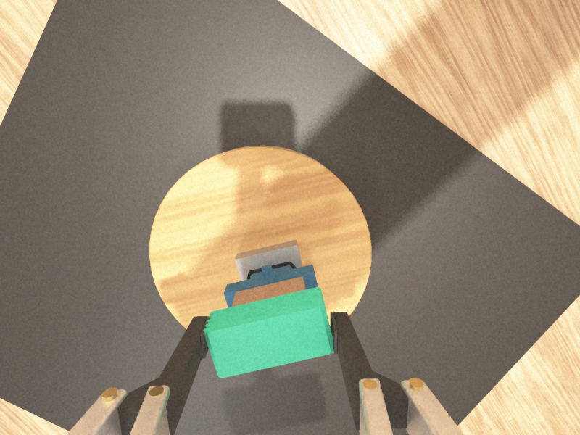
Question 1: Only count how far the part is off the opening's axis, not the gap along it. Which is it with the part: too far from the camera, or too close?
Too close to the camera, 1.2 mm.
